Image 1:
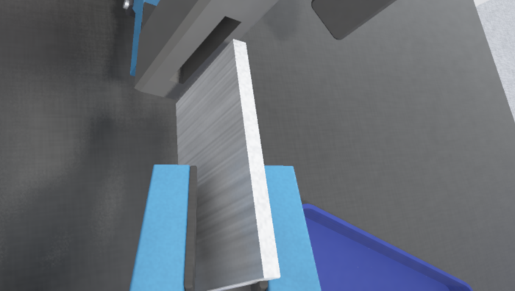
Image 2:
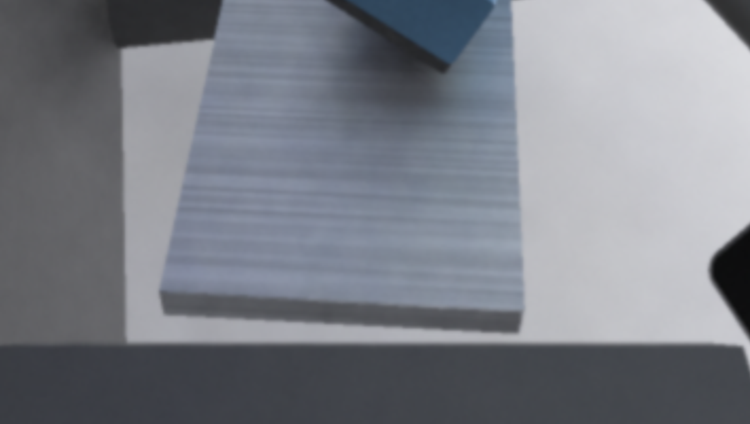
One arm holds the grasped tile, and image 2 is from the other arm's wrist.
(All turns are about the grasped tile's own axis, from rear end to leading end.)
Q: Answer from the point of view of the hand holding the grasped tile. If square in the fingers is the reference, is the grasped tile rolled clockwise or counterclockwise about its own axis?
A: clockwise
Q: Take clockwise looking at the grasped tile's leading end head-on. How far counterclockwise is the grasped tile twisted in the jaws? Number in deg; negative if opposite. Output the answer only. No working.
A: +28
